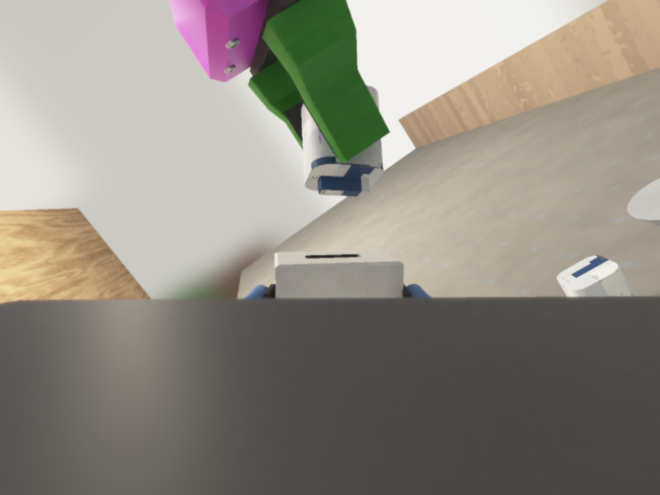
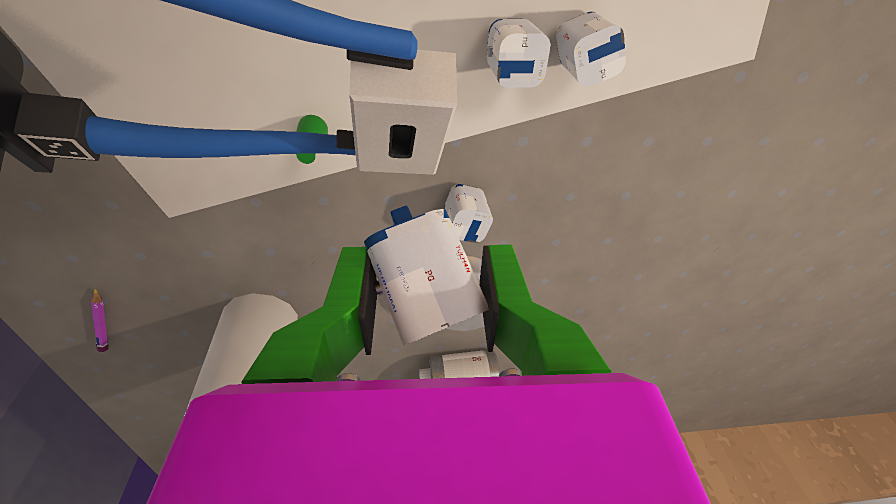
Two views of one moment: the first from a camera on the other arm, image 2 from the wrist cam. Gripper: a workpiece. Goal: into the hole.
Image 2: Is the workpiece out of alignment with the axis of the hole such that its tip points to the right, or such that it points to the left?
left
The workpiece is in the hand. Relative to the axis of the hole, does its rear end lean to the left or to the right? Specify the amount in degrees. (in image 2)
right, 22°
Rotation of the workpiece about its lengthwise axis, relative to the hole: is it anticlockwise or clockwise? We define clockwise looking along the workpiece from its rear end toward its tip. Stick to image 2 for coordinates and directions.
anticlockwise
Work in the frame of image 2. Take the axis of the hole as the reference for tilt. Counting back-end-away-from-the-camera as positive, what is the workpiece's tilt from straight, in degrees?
2 degrees
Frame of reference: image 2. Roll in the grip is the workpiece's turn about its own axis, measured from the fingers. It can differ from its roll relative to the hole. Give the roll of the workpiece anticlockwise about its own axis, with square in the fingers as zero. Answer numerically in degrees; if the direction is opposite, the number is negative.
-1
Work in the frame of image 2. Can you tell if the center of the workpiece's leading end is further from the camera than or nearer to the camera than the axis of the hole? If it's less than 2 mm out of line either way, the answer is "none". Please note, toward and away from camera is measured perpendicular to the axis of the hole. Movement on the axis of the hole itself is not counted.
further
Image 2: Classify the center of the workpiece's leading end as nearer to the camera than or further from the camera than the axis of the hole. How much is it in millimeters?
further, 4.4 mm
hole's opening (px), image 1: (332,256)
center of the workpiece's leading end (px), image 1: (343,193)
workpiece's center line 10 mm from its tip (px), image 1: (342,169)
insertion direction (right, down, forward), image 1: [0.01, 0.99, 0.15]
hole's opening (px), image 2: (401,142)
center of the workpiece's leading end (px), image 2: (400,216)
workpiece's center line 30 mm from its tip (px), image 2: (434,300)
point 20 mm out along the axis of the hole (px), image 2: (401,198)
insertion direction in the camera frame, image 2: [-0.02, -0.97, 0.25]
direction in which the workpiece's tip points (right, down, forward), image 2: [-0.39, -0.91, 0.17]
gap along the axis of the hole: 24.9 mm
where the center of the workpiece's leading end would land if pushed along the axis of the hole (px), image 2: (400,149)
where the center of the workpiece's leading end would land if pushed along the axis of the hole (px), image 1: (343,255)
